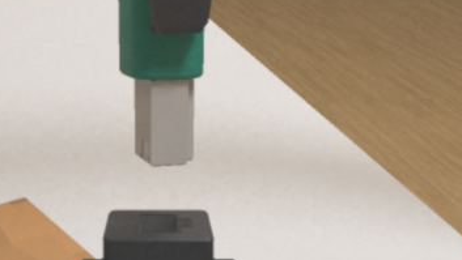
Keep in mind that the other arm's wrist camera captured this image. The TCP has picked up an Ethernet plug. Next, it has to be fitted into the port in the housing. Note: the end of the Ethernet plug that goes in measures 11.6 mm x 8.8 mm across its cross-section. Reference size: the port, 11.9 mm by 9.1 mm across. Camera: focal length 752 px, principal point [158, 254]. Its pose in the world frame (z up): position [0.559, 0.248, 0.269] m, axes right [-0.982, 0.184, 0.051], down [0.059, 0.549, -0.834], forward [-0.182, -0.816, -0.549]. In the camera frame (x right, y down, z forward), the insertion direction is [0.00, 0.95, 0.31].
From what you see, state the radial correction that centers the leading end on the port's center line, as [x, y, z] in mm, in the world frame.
[0.6, 1.4, 0.4]
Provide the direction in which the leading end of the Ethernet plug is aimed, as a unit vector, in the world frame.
[0.00, 0.25, -0.97]
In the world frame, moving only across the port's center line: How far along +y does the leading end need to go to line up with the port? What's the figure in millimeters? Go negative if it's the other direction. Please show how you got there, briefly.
Move right ≈ -0.4 mm, along [-0.98, 0.19, 0.05]
Move farther from the camera ≈ -1.5 mm, along [-0.19, -0.95, -0.26]
y: -0.4 × 0.19 + -1.5 × -0.95 = 1.3 mm
Answer: 1.3
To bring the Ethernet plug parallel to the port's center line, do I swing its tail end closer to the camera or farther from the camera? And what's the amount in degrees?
1° farther
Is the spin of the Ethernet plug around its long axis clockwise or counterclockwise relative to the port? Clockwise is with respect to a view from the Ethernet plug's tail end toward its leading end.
counterclockwise
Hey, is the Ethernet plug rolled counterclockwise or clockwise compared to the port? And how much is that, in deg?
16° counterclockwise
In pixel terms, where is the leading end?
[160, 159]
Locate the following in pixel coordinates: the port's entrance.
[158, 223]
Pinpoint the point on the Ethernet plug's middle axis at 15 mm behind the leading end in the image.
[160, 75]
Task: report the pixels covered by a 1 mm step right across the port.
5.4
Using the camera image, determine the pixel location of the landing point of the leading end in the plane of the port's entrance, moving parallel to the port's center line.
[160, 220]
